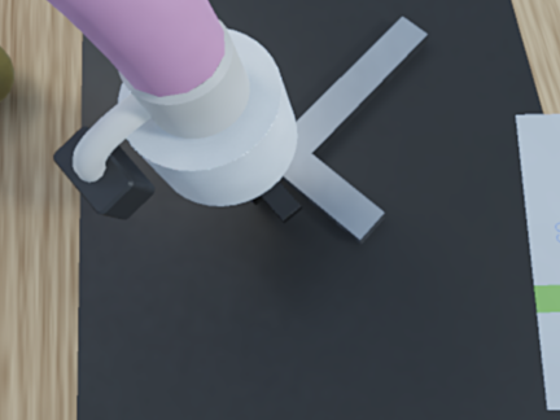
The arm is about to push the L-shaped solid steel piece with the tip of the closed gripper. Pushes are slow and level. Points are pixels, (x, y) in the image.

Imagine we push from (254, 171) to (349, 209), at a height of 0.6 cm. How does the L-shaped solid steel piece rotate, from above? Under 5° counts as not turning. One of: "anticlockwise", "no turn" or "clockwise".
anticlockwise

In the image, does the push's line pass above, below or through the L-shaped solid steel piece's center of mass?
Below it

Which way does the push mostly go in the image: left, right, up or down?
right
